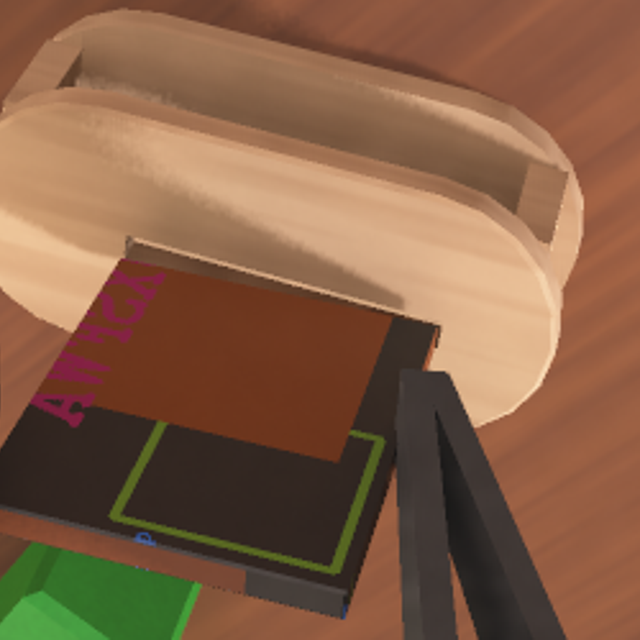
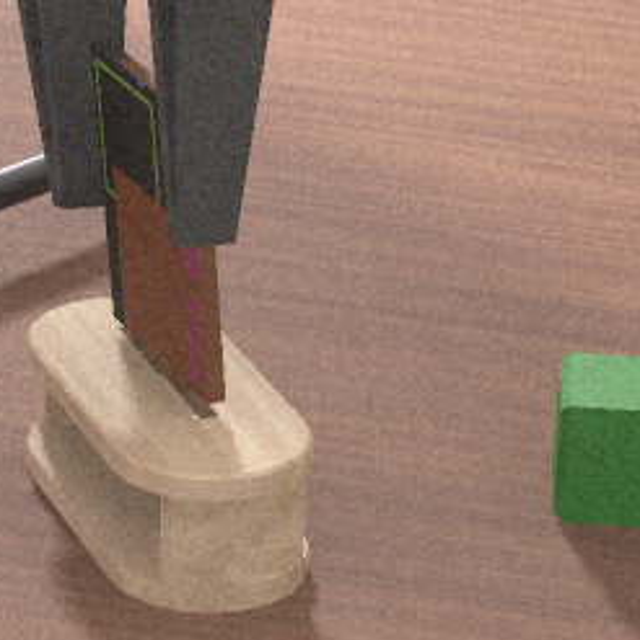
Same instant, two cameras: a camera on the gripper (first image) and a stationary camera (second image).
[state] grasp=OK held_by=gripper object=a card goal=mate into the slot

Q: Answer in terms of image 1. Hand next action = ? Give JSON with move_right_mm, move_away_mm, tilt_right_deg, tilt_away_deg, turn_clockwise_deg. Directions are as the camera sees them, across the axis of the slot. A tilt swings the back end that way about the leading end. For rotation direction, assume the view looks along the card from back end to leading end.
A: {"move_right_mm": 0.0, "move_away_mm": -0.1, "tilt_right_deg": 1, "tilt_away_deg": 5, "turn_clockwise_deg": 4}
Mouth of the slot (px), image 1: (280, 291)
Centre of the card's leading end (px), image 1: (275, 302)
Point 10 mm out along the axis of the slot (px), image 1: (245, 371)
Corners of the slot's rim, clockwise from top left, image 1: (126, 235), (443, 322), (437, 348), (123, 261)
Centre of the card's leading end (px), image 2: (168, 358)
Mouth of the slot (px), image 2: (167, 370)
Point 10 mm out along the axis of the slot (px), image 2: (169, 284)
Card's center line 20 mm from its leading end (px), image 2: (155, 186)
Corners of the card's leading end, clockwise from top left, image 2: (113, 317), (131, 313), (226, 401), (207, 406)
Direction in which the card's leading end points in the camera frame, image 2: [0.00, 0.86, 0.52]
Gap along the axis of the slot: 1.4 mm
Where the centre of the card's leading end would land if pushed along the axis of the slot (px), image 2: (168, 370)
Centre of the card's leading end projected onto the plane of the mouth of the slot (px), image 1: (279, 291)
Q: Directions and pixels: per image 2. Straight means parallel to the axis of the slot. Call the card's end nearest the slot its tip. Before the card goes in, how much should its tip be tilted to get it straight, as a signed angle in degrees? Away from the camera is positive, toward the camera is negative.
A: -2°
